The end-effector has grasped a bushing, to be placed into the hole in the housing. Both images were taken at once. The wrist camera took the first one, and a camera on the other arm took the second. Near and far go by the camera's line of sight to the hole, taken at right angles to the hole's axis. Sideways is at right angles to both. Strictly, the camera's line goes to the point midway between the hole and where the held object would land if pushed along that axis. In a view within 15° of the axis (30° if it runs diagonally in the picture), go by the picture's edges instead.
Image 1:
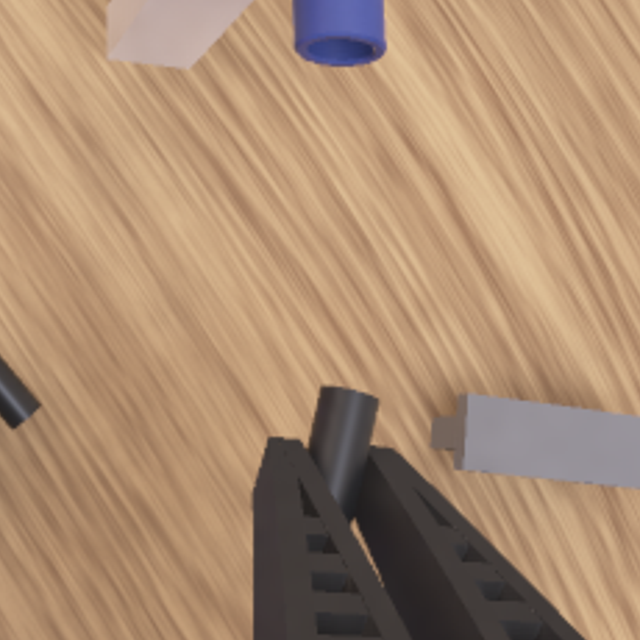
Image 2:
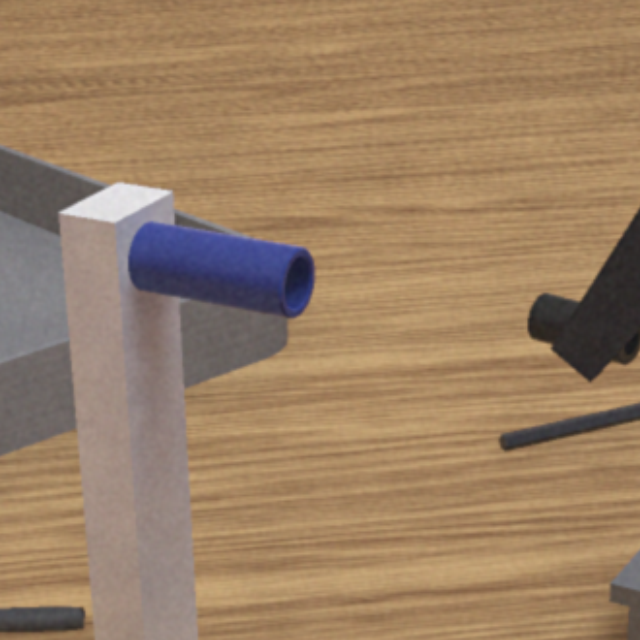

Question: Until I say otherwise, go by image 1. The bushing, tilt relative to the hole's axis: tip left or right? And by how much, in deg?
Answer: 9° right

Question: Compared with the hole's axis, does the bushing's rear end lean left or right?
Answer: left

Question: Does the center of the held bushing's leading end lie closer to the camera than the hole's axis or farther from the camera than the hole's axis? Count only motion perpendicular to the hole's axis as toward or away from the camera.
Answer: closer

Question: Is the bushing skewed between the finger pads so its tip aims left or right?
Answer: right
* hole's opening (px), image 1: [340, 51]
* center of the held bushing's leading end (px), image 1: [350, 393]
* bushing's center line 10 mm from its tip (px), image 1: [331, 475]
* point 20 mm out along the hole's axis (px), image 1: [343, 207]
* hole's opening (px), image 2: [298, 283]
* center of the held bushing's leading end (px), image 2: [540, 316]
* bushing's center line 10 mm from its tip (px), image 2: [596, 331]
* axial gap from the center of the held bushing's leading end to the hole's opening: 43 mm
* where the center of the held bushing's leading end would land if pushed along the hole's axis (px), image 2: [301, 274]
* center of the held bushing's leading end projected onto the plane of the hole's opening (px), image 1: [350, 49]

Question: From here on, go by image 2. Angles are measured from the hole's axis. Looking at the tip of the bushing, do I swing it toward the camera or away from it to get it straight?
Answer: Toward

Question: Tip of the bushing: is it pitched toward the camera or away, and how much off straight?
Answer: Away, 9°
